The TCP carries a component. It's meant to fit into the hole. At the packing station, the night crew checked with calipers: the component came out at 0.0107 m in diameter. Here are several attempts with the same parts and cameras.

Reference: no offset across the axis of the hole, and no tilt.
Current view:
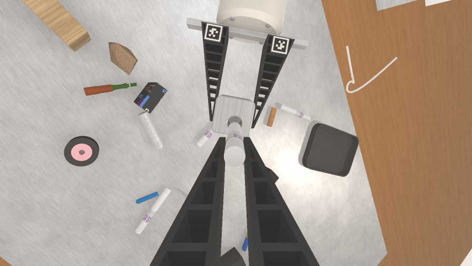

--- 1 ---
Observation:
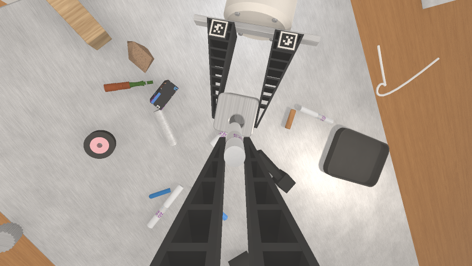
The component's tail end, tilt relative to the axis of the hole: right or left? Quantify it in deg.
8 deg right

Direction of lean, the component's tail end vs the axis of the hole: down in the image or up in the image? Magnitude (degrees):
1 deg down

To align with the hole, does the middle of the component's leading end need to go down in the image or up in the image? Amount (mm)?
2.8 mm up

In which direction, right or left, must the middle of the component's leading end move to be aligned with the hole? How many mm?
0.8 mm left

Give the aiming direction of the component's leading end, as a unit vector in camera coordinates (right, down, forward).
[0.00, -0.18, 0.98]

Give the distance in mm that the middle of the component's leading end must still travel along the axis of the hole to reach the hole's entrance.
Hard to tell from nearly end-on: about 5 to 28 mm. A look from the side would settle it.

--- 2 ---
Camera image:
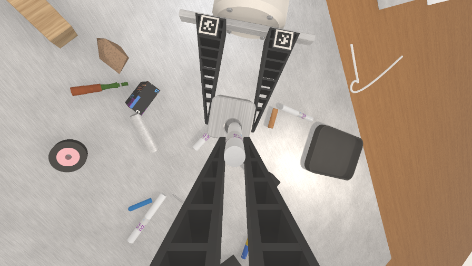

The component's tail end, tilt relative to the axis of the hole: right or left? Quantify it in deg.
0 deg

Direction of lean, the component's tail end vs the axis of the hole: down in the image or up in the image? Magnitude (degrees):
0 deg

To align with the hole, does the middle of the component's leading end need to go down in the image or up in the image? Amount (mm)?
0.4 mm up

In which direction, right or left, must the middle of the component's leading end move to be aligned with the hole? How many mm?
1.7 mm left

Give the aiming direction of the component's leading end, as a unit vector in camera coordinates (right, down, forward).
[0.00, -0.18, 0.98]

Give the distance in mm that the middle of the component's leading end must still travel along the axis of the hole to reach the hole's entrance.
Hard to tell from nearly end-on: about 0 to 11 mm. A look from the side would settle it.
